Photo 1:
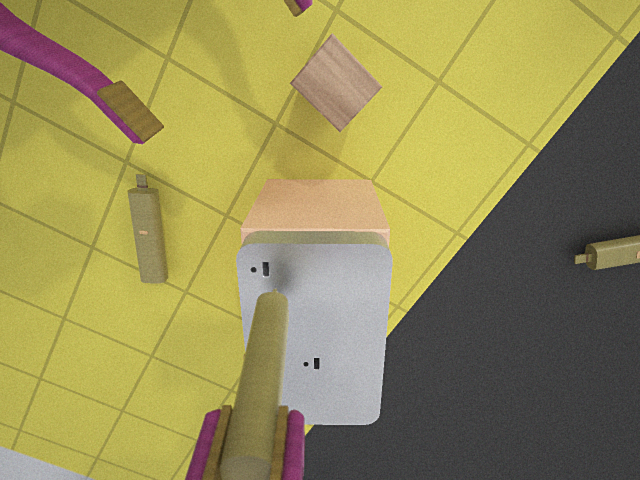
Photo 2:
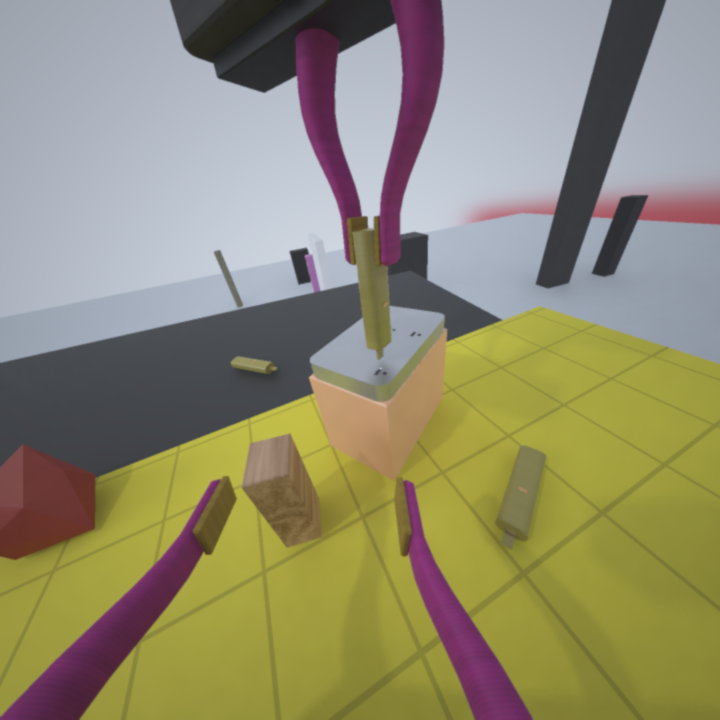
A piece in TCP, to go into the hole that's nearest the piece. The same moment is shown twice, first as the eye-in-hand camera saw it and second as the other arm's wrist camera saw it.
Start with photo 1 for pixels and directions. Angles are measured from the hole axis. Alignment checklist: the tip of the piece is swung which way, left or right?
left

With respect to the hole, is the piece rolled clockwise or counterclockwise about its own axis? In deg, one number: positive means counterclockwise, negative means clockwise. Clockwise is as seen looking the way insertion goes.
0

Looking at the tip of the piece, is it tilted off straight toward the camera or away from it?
Toward

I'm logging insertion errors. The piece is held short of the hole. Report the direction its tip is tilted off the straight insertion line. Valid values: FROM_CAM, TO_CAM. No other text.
TO_CAM

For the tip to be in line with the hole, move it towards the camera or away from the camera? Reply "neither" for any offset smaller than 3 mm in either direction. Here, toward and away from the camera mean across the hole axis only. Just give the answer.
towards

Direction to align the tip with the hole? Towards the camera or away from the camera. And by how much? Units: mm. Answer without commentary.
7.1 mm towards

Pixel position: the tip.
[275, 294]

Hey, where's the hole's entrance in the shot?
[265, 269]

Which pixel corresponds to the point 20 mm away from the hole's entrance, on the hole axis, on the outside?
[255, 303]

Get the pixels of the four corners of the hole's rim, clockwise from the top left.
[262, 262], [268, 262], [269, 276], [263, 276]

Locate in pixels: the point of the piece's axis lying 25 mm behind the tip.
[267, 347]

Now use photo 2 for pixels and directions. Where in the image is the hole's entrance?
[377, 371]

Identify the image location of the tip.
[380, 357]

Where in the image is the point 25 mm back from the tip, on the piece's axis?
[376, 313]

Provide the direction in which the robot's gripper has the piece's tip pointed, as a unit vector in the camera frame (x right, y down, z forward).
[0.12, 0.85, 0.51]

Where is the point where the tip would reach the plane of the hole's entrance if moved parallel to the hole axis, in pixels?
[380, 361]

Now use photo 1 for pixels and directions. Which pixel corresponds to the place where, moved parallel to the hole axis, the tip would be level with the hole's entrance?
[276, 290]

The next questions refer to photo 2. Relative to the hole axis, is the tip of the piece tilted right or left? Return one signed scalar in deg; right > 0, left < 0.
-1
